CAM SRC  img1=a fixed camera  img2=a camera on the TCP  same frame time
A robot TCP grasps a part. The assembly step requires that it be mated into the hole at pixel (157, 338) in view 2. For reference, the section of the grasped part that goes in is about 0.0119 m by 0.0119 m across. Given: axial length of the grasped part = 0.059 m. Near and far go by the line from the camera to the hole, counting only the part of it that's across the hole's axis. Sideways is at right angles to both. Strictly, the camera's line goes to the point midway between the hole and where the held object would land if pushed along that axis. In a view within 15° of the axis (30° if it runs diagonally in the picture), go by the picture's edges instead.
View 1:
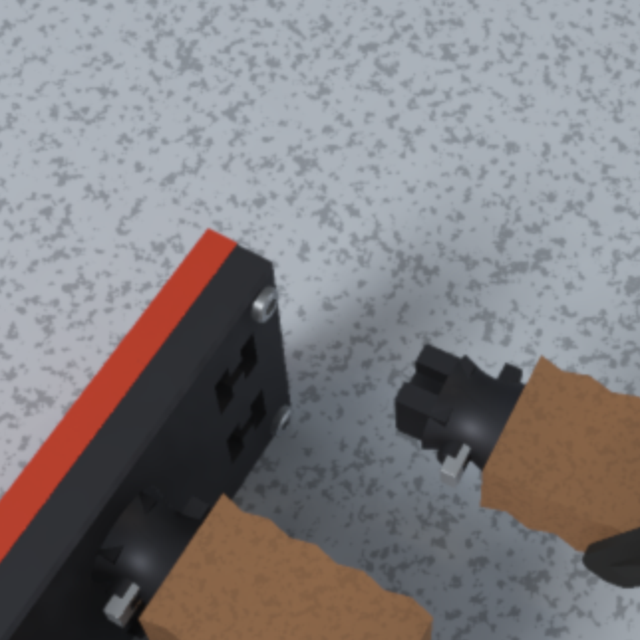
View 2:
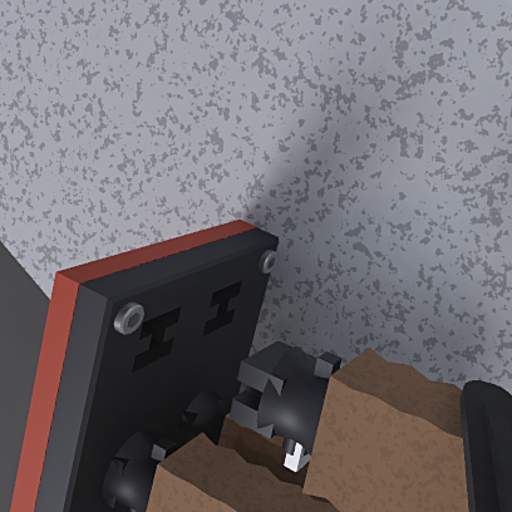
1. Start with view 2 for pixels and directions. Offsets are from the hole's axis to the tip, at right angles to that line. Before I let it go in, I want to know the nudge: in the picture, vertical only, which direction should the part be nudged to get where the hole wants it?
Down
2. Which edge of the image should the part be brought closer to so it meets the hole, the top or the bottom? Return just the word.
bottom
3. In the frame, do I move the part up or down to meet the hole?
down
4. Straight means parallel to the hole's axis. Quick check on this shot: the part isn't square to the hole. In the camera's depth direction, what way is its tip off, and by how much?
Away from the camera, 3°
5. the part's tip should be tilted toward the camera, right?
yes
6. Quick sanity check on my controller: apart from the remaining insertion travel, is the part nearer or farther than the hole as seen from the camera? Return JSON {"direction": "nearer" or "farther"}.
{"direction": "nearer"}
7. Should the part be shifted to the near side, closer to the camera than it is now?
No
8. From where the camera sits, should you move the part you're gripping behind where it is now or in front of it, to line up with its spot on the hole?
Behind
